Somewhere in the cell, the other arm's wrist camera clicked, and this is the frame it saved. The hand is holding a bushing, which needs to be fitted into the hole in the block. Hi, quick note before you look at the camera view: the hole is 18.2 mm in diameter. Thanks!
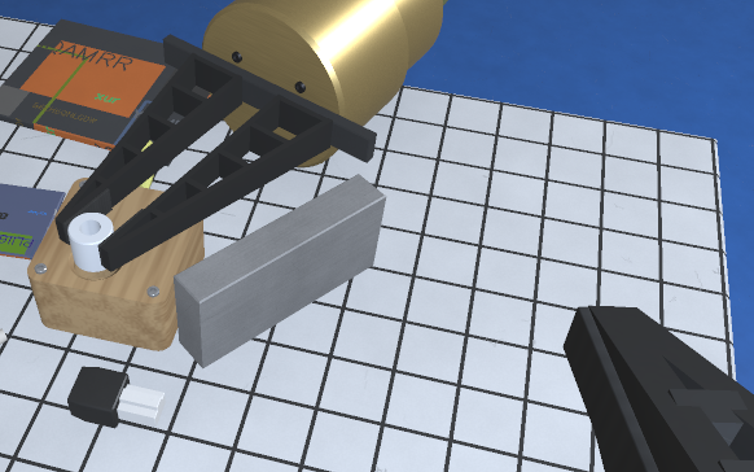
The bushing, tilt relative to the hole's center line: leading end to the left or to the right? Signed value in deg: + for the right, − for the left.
0

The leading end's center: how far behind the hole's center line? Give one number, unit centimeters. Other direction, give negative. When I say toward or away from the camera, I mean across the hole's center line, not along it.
0.05

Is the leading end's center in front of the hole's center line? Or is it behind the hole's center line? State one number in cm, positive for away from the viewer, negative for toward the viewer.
0.05

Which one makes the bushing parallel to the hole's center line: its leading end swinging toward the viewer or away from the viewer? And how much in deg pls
0°
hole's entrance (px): (96, 259)
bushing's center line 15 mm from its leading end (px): (90, 228)
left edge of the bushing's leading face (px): (73, 259)
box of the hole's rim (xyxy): [73, 242, 119, 276]
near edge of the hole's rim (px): (99, 276)
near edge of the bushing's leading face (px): (98, 271)
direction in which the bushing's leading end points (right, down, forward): [-0.01, 0.59, 0.80]
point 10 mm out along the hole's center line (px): (93, 241)
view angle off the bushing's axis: 43°
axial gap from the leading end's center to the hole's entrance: 0.16 cm
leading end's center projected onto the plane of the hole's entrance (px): (96, 258)
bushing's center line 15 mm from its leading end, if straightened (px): (90, 228)
